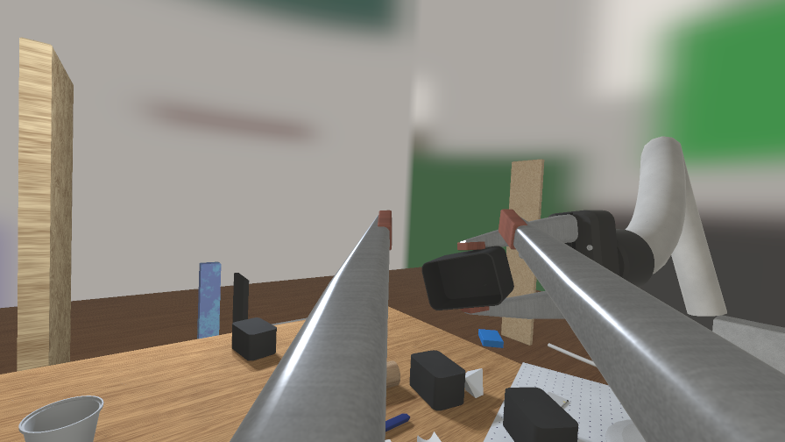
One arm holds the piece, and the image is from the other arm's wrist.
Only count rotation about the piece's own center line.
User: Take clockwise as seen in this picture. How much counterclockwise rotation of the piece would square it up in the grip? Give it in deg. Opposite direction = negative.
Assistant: -9
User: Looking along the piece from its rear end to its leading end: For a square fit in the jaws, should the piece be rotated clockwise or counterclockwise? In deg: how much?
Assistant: 9 deg counterclockwise
